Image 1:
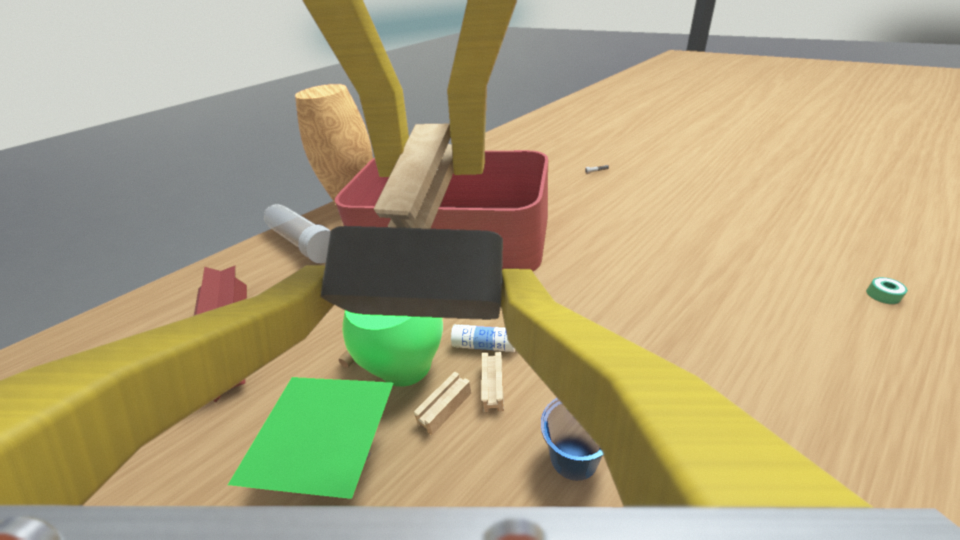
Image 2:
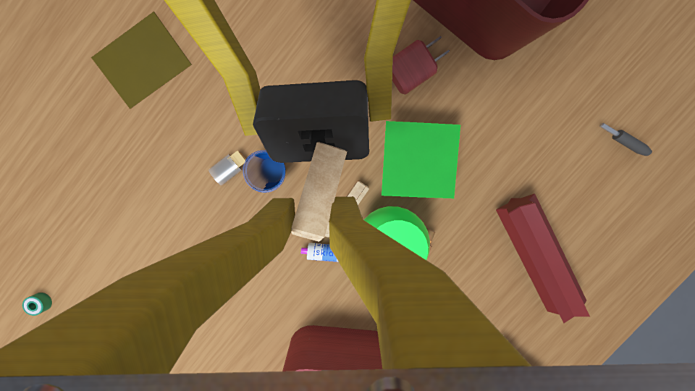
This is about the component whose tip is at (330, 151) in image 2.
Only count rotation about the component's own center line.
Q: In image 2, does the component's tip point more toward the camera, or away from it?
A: away
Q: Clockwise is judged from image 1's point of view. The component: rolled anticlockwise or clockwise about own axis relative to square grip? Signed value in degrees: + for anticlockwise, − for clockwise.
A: 12.0
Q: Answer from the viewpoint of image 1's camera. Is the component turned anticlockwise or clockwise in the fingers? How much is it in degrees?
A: anticlockwise, 12.0°
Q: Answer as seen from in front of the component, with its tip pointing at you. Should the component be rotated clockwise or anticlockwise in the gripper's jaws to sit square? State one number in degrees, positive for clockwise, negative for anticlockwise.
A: 12.0
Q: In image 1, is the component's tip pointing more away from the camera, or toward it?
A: toward
